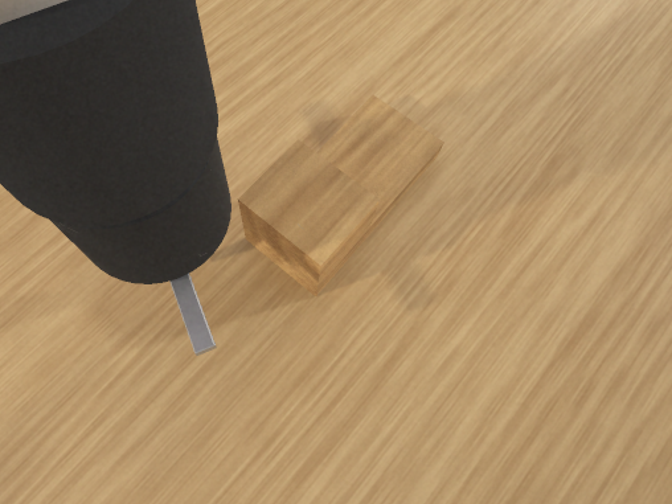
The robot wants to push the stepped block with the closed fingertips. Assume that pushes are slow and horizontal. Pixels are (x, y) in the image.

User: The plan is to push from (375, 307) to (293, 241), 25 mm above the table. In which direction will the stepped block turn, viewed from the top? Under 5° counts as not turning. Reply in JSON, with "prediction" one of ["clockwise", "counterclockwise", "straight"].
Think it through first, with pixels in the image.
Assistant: In the image, it goes mostly left.
The center of mass is at (330, 199). Projected to the push's height, it's at (331, 195).
The push's line passes below the center of mass.
Pushing left, below the center of mass, turns it clockwise.
Answer: {"prediction": "clockwise"}
